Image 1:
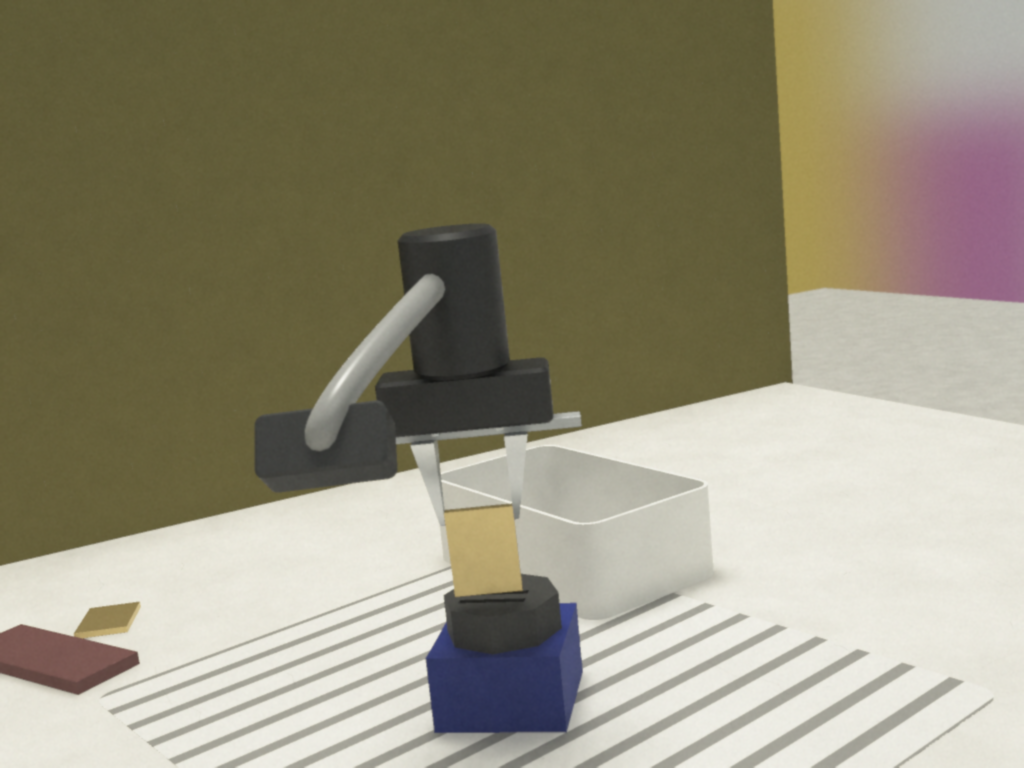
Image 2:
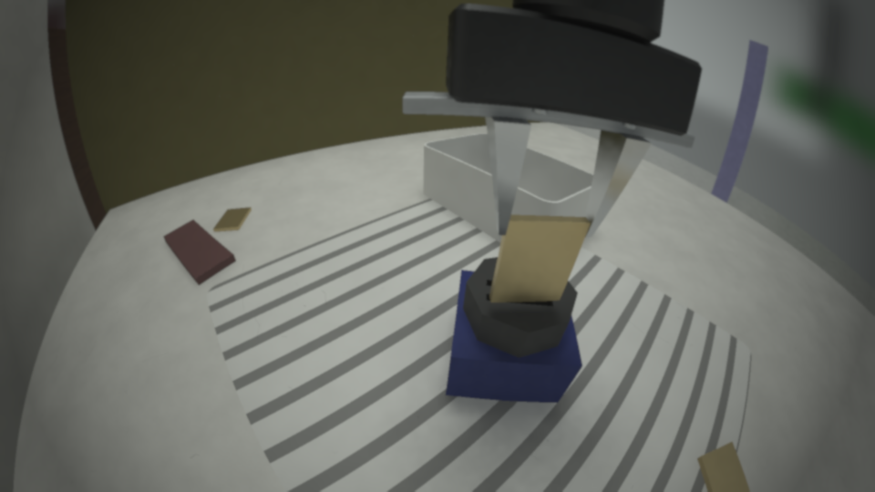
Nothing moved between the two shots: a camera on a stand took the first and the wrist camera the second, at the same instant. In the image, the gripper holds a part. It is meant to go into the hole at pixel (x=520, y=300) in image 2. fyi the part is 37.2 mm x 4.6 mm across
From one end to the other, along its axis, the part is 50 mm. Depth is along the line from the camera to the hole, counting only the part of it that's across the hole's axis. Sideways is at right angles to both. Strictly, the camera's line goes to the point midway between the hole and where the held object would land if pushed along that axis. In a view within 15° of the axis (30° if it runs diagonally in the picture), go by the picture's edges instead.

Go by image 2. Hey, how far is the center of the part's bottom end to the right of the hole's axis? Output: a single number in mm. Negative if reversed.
+2.3
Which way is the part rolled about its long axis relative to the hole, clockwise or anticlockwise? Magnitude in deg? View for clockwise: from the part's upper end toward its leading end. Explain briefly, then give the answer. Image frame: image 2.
Across its leading end, its midline runs from (490, 299) to (558, 297)
Matched to the hole, that would run from (489, 295) to (559, 301)
So it's rolled about 9° anticlockwise
Answer: 9° anticlockwise
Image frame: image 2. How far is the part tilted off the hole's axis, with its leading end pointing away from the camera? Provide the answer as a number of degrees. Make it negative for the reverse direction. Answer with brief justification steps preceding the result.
If it were straight, the part would be seen about 48° from end-on
It's seen about 44° from end-on
Its upper end leans 48 - 44 = 4° nearer to the camera, so its leading end points further from the camera
Answer: +4
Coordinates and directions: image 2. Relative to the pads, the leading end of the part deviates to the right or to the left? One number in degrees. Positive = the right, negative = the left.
0
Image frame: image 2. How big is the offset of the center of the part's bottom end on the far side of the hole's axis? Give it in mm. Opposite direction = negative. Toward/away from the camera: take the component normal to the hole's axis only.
-6.3
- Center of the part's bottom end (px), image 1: (488, 591)
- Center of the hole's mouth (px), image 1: (491, 600)
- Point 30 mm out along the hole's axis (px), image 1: (486, 549)
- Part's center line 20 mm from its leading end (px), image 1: (484, 558)
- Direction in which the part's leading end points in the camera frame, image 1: [0.11, 0.96, 0.27]
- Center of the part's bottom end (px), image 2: (525, 298)
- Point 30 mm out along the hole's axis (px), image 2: (532, 256)
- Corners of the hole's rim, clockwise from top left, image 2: (486, 293), (552, 299), (553, 306), (486, 300)
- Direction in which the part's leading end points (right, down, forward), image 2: [-0.03, 0.78, 0.62]
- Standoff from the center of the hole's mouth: 7.9 mm
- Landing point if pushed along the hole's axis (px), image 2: (522, 309)
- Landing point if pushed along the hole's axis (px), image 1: (490, 605)
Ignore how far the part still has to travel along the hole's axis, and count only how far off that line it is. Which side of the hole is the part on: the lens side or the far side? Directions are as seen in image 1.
the lens side
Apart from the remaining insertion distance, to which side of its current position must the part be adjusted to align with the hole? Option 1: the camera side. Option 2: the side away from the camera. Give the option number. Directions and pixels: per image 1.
2
